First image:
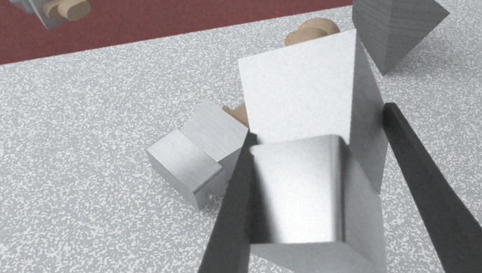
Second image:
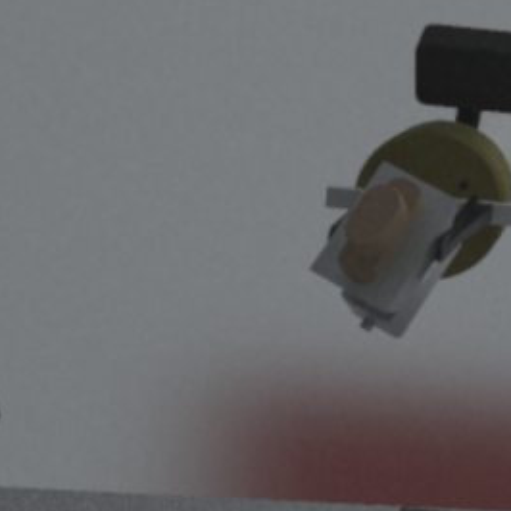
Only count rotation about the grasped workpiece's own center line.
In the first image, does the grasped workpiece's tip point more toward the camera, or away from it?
away
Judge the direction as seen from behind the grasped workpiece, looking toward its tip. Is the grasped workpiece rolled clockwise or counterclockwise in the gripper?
counterclockwise
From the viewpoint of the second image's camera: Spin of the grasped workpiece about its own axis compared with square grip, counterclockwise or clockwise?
clockwise
